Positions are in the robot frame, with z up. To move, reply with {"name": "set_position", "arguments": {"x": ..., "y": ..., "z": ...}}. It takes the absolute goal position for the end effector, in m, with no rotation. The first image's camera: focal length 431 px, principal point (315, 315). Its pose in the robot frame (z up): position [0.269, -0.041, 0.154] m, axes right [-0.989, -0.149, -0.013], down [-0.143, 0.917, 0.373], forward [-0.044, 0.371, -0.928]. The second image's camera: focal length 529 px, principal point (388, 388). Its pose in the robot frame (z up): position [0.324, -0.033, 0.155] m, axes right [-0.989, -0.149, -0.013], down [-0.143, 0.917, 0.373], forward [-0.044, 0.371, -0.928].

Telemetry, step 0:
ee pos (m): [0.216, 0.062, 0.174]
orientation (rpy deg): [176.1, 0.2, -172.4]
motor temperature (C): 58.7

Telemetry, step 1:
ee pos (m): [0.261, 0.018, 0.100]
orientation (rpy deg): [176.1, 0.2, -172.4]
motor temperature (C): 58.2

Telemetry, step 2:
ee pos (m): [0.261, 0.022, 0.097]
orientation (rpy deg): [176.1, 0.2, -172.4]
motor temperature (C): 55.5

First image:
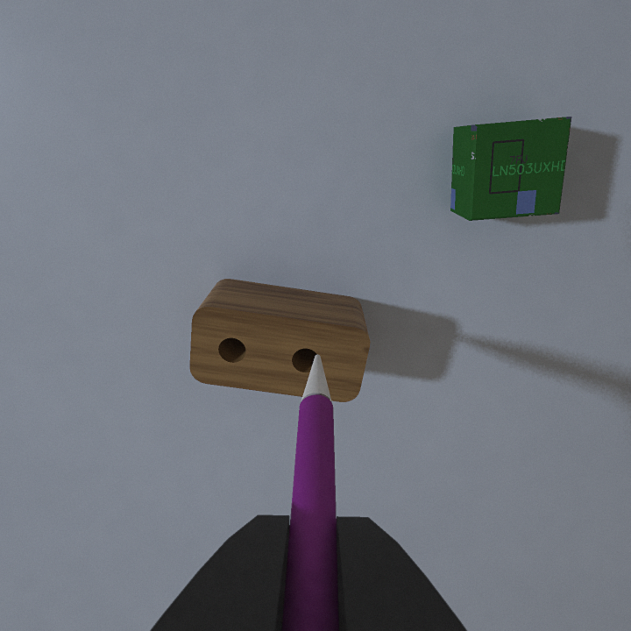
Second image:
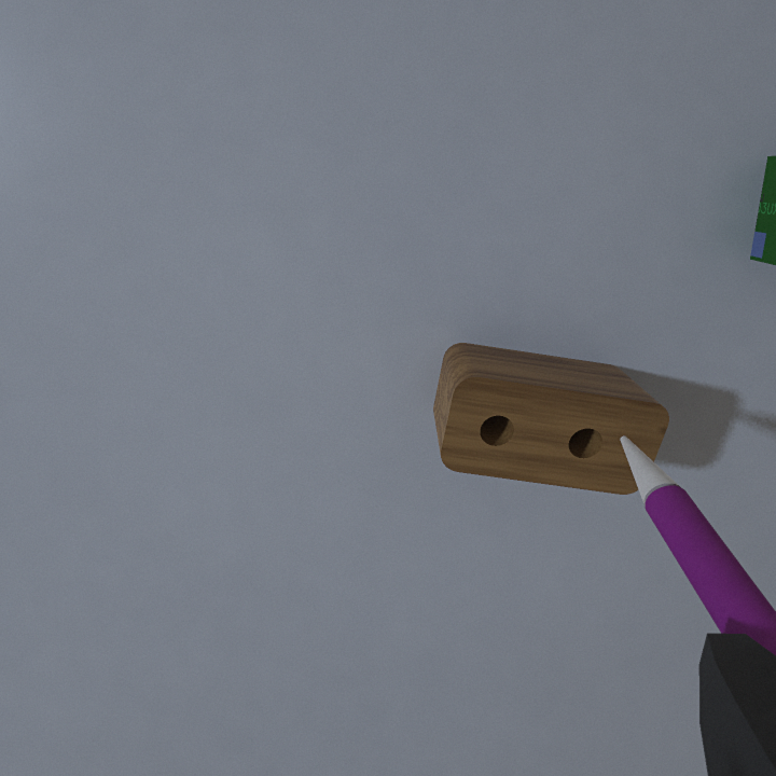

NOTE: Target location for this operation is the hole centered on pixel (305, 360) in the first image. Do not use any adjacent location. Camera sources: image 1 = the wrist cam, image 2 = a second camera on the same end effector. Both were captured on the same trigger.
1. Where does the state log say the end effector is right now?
[0.261, 0.022, 0.097]
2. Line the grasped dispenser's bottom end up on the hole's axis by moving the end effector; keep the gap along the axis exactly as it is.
{"name": "set_position", "arguments": {"x": 0.264, "y": 0.030, "z": 0.097}}
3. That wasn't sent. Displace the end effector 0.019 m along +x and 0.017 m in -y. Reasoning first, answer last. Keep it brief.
Now at [0.261, 0.022, 0.097]
Move by [0.019, -0.017, 0.000]
x: 0.261 + 0.019 = 0.280
y: 0.022 - 0.017 = 0.005
z: 0.097 + 0.000 = 0.097
=> {"name": "set_position", "arguments": {"x": 0.280, "y": 0.005, "z": 0.097}}
